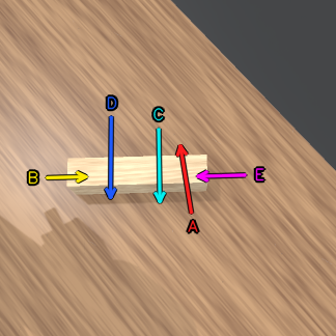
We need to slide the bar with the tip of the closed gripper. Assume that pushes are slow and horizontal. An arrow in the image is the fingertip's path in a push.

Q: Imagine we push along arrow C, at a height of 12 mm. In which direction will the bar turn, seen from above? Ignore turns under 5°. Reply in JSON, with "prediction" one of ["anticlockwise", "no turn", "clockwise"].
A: {"prediction": "clockwise"}
